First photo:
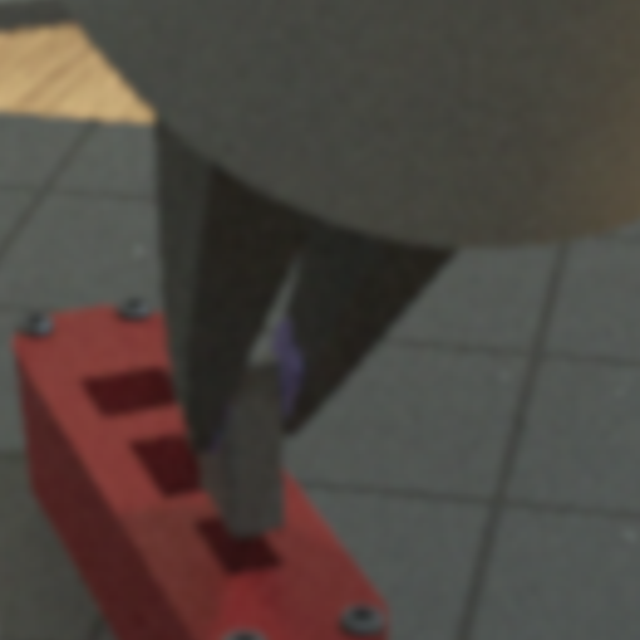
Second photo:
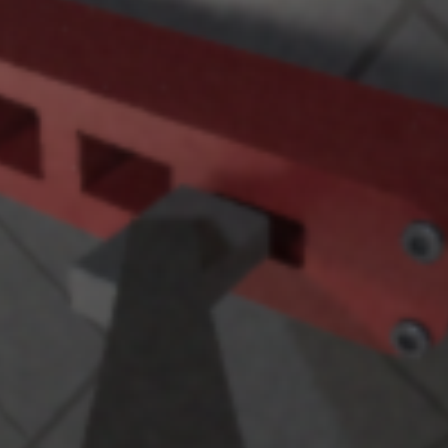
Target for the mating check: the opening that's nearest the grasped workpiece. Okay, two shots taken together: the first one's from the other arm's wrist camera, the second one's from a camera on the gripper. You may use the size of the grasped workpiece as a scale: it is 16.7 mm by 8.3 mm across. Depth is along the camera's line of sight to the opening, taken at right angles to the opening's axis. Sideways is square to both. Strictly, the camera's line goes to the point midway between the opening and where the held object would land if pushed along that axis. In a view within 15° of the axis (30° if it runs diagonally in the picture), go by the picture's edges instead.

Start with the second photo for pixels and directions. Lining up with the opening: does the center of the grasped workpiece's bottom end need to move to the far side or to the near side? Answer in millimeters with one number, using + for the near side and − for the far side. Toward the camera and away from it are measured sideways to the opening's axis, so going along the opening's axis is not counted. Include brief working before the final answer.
The second photo: tip at (224, 220), opening at (257, 230)
The first photo: tip at (243, 507), opening at (237, 543)
Let g be the gap along the axis, d the offset away from the second photo's camera, and s the offset downward in the second photo
s ≈ -4.5 mm
In the second photo it looks 2.8 mm out along the axis: 0.72 g + 0.7 d + 0.01 s = 2.8
In the first photo it looks 1.1 mm across the axis (right is positive): -0.94 d - 0.34 s = 1.1
Solving: g = 3.5 mm, d = 0.5 mm
So: 0.5
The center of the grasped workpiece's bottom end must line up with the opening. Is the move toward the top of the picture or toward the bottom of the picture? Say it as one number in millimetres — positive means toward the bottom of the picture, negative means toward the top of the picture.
4.5
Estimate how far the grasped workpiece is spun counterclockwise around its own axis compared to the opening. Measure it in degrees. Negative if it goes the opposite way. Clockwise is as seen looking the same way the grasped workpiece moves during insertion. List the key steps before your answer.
Across its tip, its midline runs from (182, 203) to (267, 237)
Matched to the opening, that would run from (182, 204) to (267, 236)
So it's rolled about 1° clockwise
So: -1
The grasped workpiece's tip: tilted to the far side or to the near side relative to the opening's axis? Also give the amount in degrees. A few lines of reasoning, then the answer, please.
Tip at (224, 220)
10 mm back along its center line: (185, 251)
If it were straight, that would be at (185, 251)
The difference has a component of 0.0 px to the near side
At about 4.44 px/mm, that's 0.0 / 4.44 = 0.0 mm
Its back end leans asin(0.0 / 10) = 0° that way
So: 0 degrees
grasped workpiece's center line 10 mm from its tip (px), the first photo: (240, 448)
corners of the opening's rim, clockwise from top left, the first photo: (190, 521), (246, 509), (286, 566), (228, 578)
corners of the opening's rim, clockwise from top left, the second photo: (210, 188), (306, 223), (304, 272), (210, 236)
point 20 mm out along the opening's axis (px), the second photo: (181, 295)
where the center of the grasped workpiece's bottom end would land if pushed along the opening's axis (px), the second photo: (236, 209)
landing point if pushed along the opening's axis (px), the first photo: (244, 527)
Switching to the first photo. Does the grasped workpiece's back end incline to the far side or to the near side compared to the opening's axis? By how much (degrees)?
0 degrees
